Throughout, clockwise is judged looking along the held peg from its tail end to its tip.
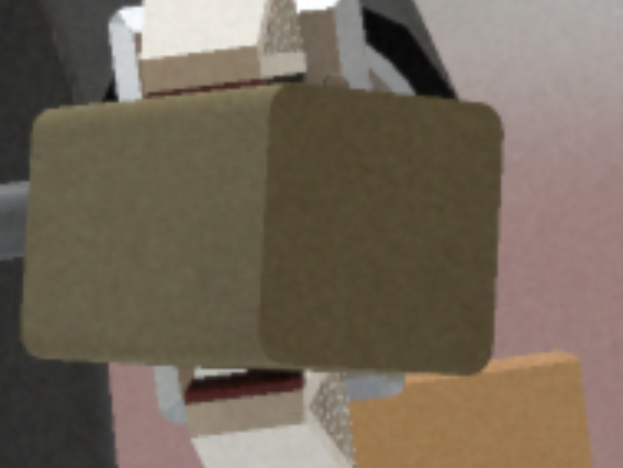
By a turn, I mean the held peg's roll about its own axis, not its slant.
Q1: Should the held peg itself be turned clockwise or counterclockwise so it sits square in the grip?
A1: Clockwise

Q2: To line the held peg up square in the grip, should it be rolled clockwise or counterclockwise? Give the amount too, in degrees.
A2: Clockwise, 12 degrees
